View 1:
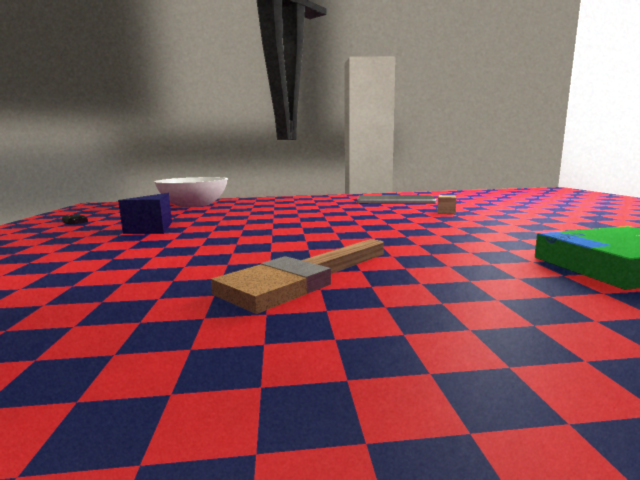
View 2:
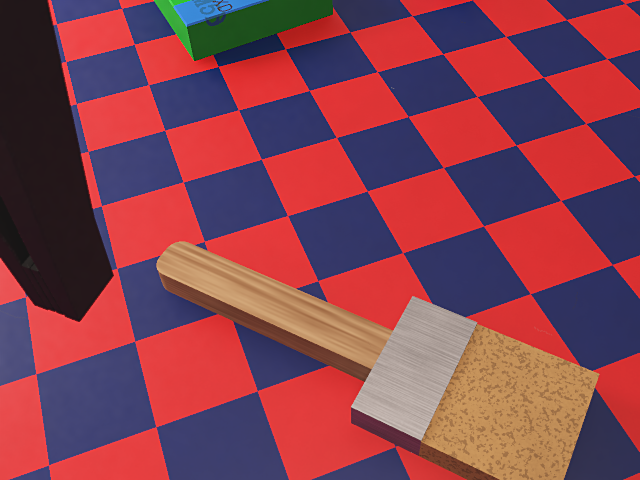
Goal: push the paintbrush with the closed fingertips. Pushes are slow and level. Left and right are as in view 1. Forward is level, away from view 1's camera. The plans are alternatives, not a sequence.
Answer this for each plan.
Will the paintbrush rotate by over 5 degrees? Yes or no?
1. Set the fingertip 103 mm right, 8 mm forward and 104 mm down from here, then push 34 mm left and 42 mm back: No
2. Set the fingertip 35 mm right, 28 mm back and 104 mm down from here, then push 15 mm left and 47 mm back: Yes
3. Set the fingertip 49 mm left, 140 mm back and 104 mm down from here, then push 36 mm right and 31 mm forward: No
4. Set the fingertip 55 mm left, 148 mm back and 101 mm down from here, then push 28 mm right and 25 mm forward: No
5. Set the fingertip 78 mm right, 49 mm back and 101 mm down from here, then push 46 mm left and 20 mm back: Yes
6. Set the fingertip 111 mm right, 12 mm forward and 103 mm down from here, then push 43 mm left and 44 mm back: No
